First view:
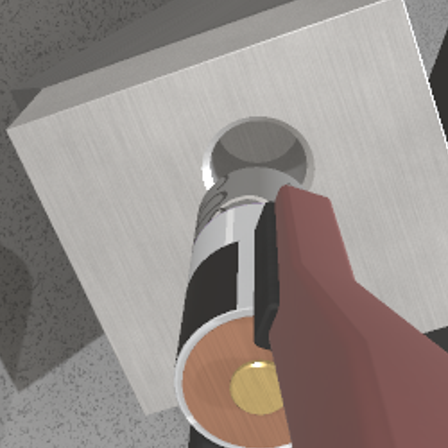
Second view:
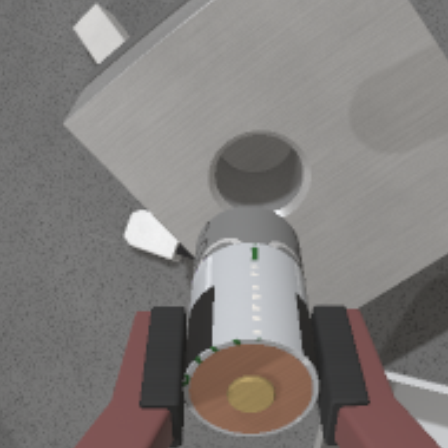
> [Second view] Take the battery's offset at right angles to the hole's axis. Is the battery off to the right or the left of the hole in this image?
The left
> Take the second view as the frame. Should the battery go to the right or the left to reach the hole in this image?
The right
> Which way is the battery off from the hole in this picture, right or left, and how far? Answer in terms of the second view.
Left, 5 mm
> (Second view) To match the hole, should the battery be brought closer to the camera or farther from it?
Closer
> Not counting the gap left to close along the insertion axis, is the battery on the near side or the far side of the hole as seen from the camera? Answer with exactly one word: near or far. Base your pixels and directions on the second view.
far
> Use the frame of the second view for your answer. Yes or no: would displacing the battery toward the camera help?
Yes
